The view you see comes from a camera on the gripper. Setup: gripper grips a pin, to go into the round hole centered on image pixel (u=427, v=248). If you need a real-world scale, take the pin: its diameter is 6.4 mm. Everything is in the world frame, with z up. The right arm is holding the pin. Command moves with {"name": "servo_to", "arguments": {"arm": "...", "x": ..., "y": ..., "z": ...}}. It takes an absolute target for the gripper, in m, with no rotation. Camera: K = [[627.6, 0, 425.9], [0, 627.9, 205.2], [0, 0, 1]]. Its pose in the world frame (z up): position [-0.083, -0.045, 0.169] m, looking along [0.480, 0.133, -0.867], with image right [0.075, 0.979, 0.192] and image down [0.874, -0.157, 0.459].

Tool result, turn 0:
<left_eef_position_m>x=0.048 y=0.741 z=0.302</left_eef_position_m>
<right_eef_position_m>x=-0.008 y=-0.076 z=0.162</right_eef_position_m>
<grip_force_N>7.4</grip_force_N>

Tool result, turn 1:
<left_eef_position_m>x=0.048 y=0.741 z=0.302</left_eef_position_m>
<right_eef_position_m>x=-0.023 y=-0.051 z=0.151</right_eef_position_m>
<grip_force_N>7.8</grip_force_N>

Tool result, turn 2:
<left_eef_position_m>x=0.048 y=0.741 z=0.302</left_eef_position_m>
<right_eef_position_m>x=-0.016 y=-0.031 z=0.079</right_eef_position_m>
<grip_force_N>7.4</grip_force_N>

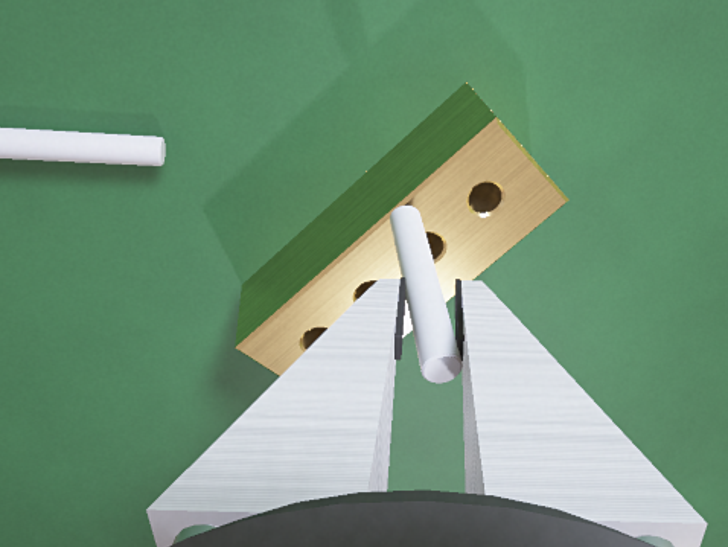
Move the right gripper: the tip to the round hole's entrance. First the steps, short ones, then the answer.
Now at x=-0.016 y=-0.031 z=0.079
Move by x=0.010 y=0.005 z=-0.003
x: -0.016 + 0.010 = -0.006
y: -0.031 + 0.005 = -0.026
z: 0.079 - 0.003 = 0.076
=> {"name": "servo_to", "arguments": {"arm": "right", "x": -0.006, "y": -0.026, "z": 0.076}}
